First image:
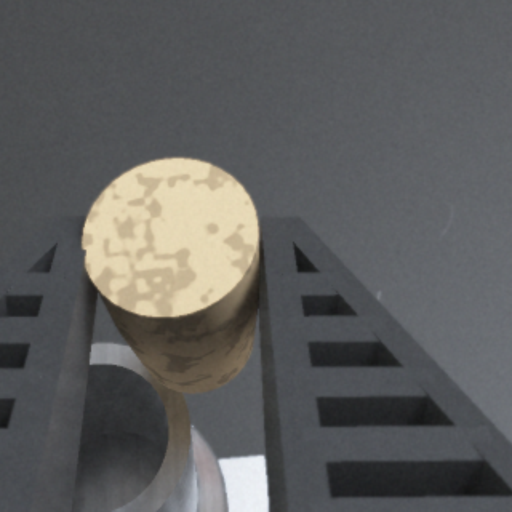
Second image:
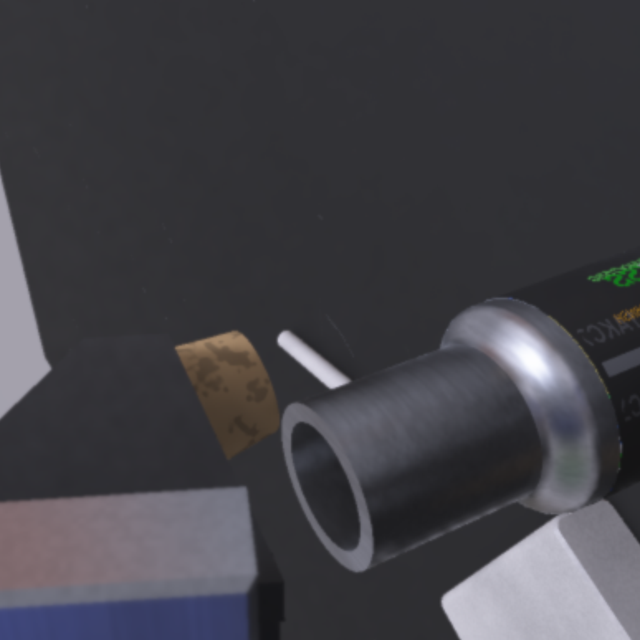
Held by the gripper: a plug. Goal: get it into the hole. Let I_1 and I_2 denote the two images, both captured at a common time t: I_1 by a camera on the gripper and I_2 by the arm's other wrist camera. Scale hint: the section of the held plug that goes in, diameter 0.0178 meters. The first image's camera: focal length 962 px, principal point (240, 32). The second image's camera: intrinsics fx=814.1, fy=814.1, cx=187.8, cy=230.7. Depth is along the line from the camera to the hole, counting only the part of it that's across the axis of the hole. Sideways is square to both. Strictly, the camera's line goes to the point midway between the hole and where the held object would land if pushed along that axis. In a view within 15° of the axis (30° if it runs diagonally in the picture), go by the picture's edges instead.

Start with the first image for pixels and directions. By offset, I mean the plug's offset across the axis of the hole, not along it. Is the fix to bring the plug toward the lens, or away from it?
Toward the lens, 7.6 mm.
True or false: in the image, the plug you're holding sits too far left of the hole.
False
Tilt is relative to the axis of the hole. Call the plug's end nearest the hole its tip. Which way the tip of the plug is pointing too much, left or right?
It points too much to the right.
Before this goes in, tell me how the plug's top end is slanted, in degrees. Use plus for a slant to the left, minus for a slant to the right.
+4°
